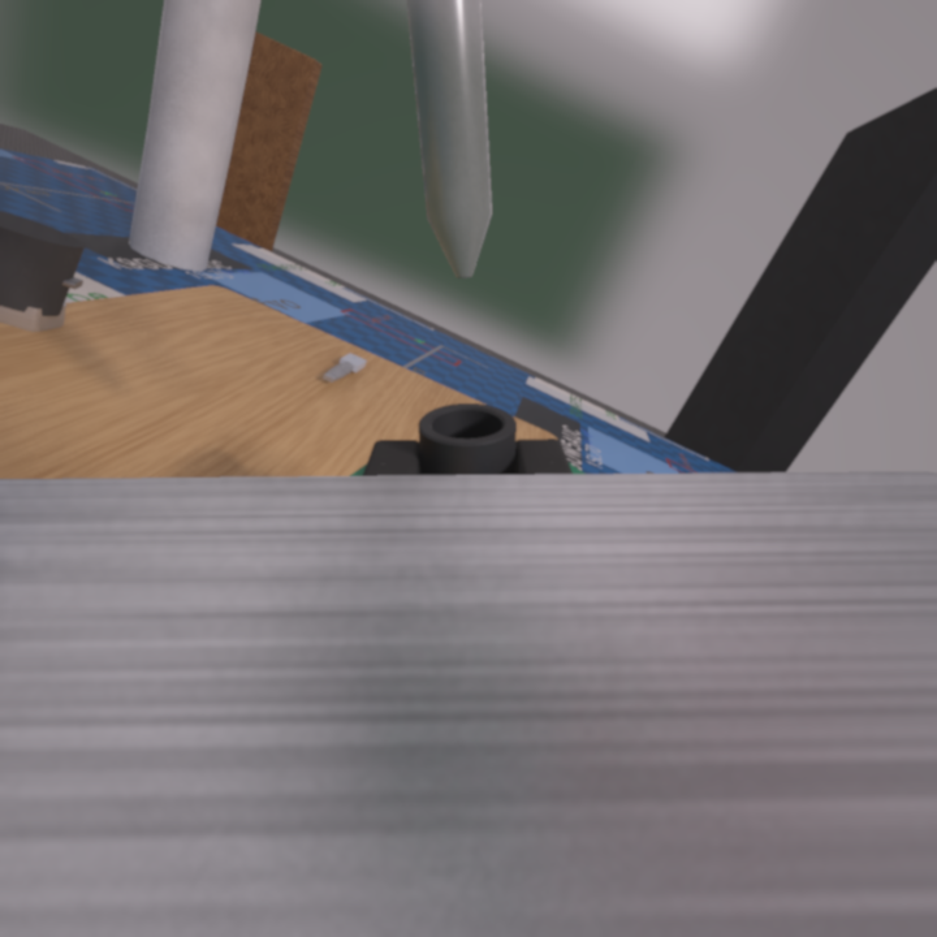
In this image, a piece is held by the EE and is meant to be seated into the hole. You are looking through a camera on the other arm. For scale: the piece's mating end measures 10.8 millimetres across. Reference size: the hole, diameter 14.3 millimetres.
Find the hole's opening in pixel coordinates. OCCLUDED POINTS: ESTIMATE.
(467, 421)

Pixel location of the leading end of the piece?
(464, 276)

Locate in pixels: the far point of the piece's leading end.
(464, 276)

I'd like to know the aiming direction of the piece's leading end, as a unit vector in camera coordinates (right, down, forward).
[0.07, 0.91, 0.42]

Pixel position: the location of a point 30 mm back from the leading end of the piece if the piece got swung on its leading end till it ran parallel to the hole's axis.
(462, 64)

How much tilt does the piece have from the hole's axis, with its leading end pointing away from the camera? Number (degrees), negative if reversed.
-6

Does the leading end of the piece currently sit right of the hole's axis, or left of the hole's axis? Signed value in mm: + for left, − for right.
+0.4

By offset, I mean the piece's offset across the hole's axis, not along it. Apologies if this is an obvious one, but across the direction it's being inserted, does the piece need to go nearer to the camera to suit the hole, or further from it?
further

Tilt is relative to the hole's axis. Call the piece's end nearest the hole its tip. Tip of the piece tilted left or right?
Right

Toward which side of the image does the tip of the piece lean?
Right
